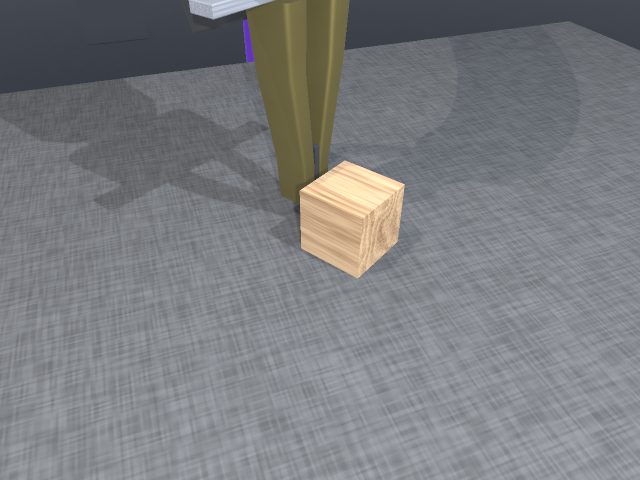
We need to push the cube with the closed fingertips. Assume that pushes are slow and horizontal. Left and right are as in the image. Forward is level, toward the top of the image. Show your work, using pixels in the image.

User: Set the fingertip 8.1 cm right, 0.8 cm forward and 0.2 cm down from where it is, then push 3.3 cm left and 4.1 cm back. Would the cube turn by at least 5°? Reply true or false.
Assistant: Center of mass: (351, 217)
Path: (427, 189) to (383, 228)
Looking along the push, its line passes 1.5 cm left of the center of mass.
Pushing on the left turns it clockwise.
Answer: true
